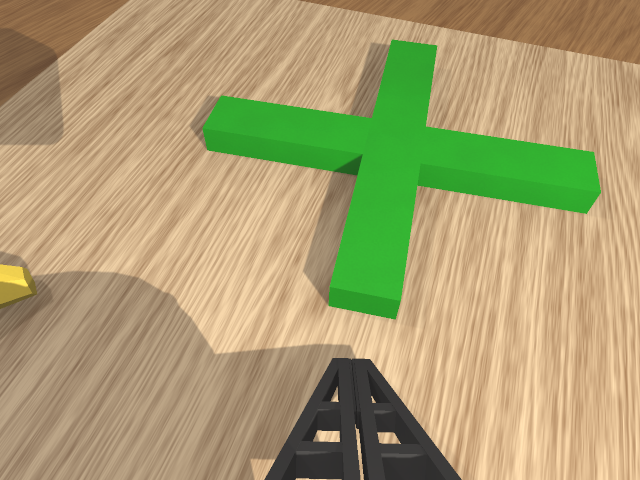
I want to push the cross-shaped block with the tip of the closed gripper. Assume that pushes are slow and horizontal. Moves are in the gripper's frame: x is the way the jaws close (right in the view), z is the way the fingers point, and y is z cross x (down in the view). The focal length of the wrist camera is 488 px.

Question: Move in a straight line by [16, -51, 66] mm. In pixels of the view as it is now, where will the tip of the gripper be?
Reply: [387, 177]

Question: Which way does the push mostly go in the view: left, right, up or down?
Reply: up

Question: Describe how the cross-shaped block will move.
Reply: It slides along with almost no turn.
